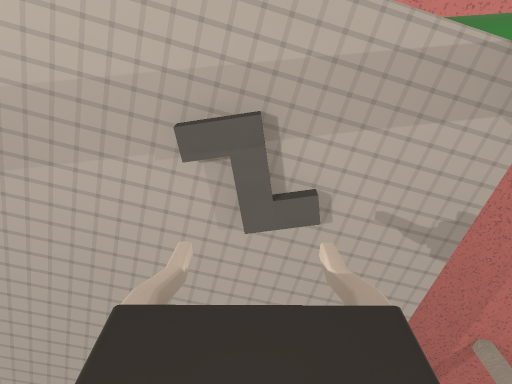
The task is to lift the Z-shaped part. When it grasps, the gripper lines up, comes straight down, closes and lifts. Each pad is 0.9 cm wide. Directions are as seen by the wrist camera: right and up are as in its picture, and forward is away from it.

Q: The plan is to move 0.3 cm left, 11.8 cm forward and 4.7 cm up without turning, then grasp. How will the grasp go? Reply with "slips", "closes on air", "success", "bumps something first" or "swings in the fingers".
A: success
